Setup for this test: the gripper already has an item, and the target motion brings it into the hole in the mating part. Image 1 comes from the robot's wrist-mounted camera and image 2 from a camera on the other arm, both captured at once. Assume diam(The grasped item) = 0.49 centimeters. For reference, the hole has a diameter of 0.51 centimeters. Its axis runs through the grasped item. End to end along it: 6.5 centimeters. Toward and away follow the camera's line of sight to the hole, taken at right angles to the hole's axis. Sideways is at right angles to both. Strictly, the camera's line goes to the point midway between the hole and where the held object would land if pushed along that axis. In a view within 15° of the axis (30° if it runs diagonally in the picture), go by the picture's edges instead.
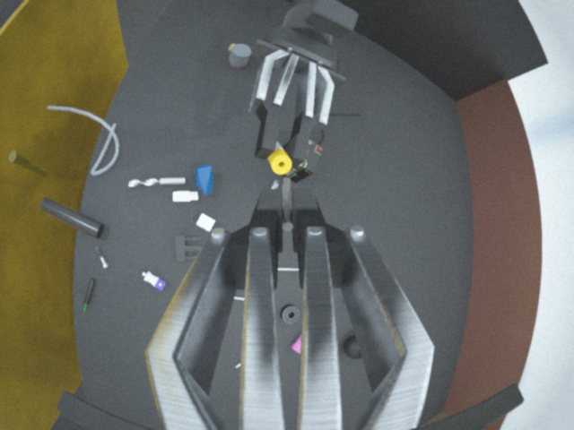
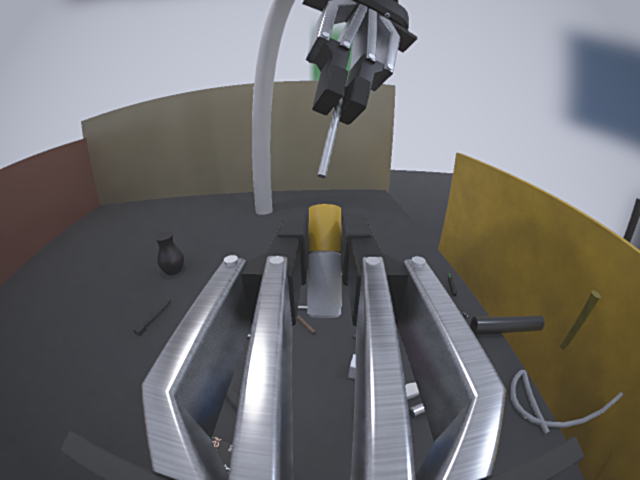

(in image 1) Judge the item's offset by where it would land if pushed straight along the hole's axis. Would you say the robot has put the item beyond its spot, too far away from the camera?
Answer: Yes
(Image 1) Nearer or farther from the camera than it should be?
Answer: farther
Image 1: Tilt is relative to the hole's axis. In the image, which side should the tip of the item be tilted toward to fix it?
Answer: Left
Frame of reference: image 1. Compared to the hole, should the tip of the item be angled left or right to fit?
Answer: Left.
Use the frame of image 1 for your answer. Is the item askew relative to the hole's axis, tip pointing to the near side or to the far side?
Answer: far side
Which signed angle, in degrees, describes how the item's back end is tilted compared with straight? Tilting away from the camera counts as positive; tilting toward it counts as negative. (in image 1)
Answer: -8°
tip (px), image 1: (286, 180)
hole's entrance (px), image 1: (281, 164)
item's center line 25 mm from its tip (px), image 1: (286, 193)
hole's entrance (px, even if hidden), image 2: (325, 209)
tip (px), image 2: (321, 176)
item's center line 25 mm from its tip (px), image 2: (330, 137)
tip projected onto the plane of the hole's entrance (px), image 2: (321, 211)
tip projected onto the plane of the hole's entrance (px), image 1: (281, 170)
